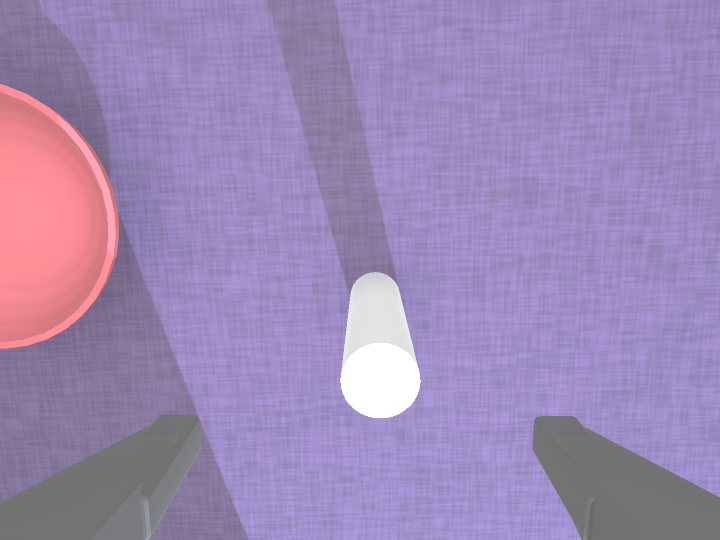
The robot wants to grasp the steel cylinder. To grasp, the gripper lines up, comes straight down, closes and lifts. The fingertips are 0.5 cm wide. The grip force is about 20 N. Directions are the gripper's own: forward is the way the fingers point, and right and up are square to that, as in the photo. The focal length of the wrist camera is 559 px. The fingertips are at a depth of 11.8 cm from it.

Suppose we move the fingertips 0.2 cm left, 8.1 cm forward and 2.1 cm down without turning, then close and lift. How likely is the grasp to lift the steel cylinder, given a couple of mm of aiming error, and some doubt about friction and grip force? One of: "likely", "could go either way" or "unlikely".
unlikely
